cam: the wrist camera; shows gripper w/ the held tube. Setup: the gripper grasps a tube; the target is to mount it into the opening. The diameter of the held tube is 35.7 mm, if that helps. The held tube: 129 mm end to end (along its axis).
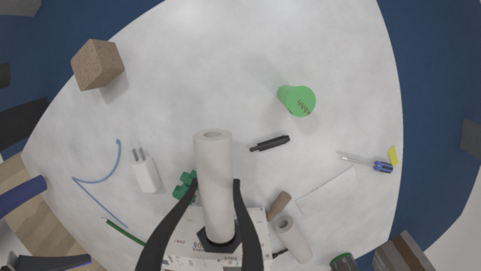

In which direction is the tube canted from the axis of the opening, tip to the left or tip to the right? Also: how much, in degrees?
0°
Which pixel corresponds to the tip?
(220, 232)
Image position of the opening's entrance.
(220, 234)
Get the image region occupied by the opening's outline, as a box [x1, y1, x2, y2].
[206, 225, 234, 245]
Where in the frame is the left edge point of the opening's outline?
(206, 235)
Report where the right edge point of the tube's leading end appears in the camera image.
(234, 230)
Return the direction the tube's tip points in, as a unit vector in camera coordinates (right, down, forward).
[0.00, 0.94, 0.33]
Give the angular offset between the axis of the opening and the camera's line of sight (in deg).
39°
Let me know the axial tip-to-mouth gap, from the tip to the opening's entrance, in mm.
5.6 mm
